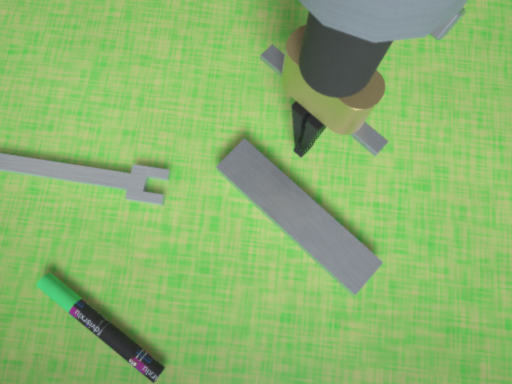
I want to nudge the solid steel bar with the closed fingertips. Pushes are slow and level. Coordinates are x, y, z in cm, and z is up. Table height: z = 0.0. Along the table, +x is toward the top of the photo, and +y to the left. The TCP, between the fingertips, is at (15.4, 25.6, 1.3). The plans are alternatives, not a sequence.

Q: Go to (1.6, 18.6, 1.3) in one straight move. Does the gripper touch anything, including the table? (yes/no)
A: yes

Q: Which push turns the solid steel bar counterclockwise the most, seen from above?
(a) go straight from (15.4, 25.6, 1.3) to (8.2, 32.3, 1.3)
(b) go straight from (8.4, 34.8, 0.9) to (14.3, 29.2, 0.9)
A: (a)

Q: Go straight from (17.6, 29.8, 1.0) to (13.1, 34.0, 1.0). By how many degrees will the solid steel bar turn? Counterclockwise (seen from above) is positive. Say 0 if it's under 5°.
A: 23

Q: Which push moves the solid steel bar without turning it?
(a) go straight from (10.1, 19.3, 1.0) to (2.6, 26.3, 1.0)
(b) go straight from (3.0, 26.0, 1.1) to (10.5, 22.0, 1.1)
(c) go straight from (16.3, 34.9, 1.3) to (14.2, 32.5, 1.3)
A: (c)

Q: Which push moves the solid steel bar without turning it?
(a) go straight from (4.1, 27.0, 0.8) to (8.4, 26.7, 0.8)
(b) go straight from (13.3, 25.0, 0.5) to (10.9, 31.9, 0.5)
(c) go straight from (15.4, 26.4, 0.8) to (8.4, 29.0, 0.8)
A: (a)

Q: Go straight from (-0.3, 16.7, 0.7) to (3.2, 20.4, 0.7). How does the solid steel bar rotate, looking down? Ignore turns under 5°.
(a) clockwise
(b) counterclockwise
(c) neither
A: c
